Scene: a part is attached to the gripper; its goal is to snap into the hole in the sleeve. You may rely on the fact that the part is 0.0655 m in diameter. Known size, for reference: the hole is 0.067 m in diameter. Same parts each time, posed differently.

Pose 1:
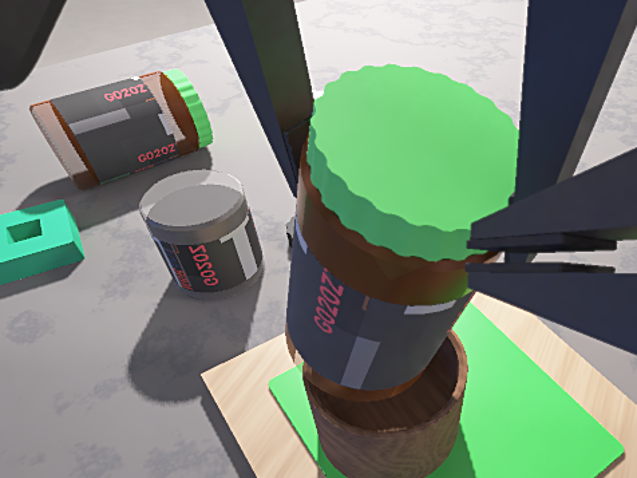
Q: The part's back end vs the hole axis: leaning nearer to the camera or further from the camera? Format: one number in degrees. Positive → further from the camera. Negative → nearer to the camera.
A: -11
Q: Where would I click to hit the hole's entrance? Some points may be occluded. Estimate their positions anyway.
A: (386, 362)
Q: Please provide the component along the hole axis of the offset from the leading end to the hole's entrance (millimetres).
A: 9 mm

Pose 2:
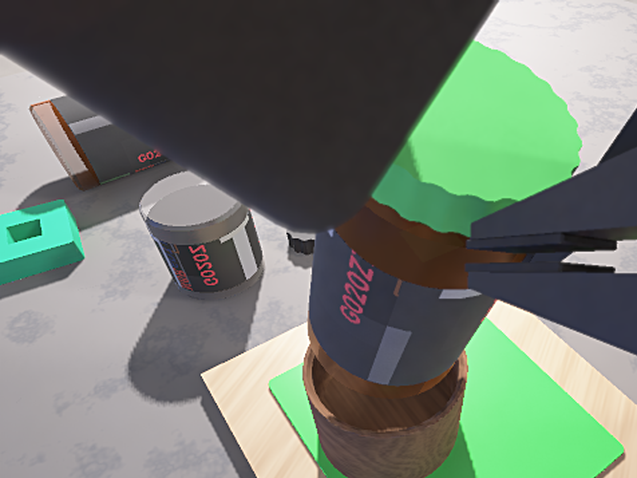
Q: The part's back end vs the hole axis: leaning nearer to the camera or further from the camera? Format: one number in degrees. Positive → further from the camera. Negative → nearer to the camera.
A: -10
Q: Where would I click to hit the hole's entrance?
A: (386, 362)
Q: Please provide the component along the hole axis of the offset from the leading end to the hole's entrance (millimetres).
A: 19 mm

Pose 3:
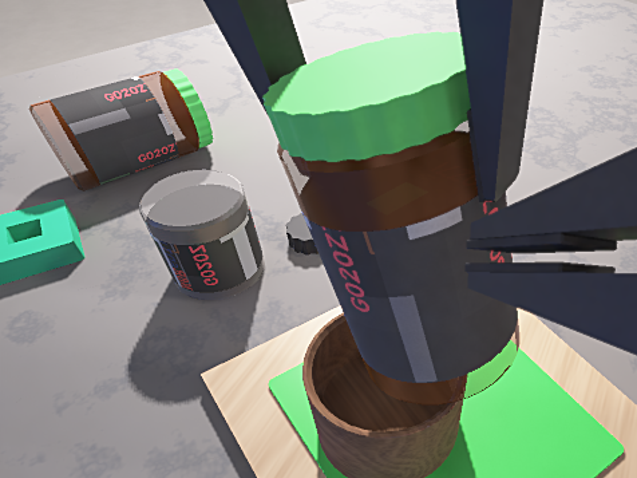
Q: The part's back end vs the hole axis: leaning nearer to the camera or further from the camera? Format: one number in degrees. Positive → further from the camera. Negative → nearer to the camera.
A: 8
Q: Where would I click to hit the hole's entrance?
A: (386, 362)
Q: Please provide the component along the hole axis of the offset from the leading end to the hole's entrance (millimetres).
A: 18 mm

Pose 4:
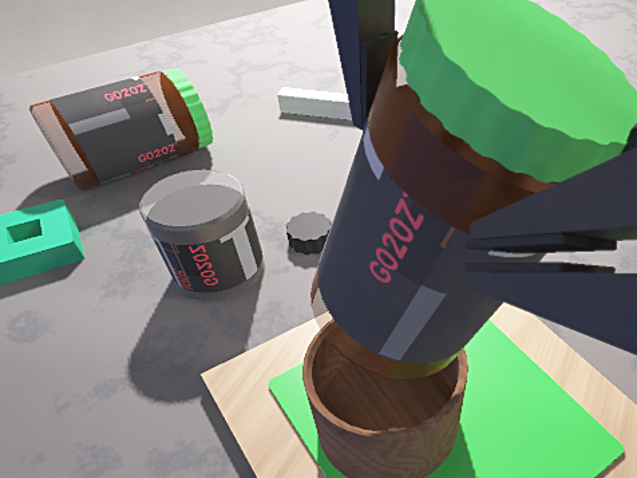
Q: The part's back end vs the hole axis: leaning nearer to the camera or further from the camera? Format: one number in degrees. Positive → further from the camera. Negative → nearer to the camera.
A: -7
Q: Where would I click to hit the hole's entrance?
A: (386, 362)
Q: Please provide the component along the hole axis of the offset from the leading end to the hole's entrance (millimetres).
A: 33 mm

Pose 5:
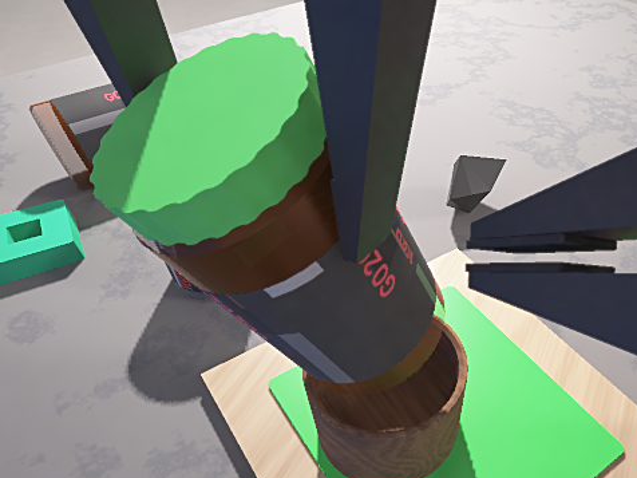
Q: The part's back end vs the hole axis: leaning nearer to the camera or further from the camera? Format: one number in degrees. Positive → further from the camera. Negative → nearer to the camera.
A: -8
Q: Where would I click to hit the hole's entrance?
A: (386, 362)
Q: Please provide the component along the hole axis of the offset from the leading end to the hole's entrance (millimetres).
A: 20 mm

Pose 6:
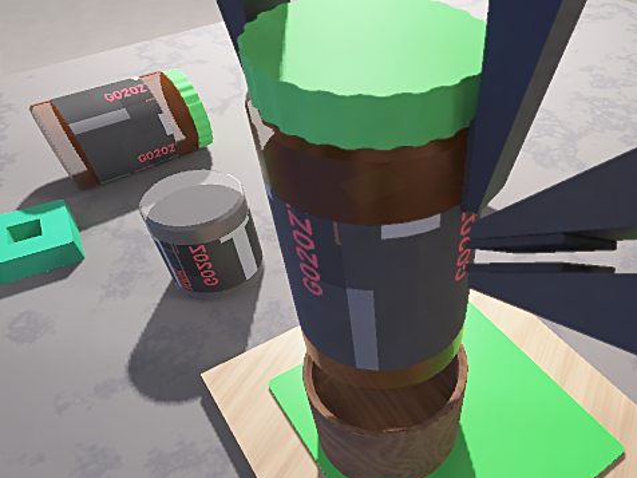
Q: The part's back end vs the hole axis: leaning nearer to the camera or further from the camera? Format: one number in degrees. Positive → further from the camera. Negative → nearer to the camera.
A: 0
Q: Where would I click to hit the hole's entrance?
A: (386, 362)
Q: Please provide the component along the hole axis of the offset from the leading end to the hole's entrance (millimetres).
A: 26 mm

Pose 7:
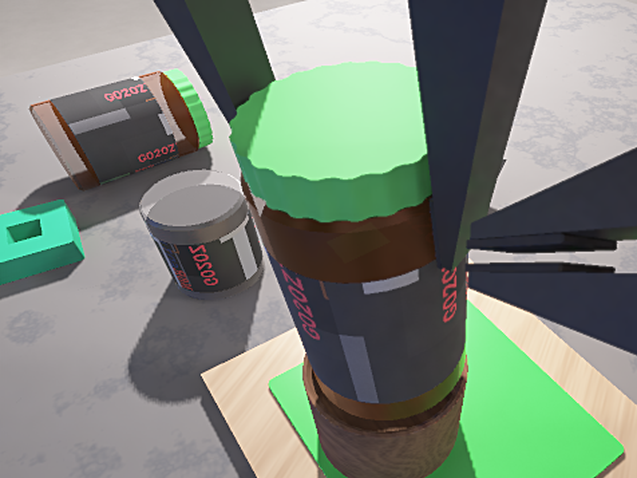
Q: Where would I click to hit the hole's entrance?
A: (386, 362)
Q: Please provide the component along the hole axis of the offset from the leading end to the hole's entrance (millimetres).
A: 9 mm

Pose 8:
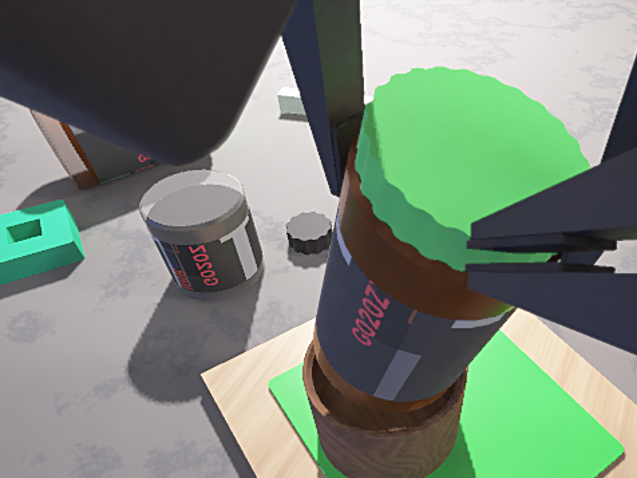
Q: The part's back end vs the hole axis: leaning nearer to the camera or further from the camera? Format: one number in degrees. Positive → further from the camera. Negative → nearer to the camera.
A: -11
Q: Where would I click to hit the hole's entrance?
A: (386, 362)
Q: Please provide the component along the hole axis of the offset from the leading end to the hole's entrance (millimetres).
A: 12 mm
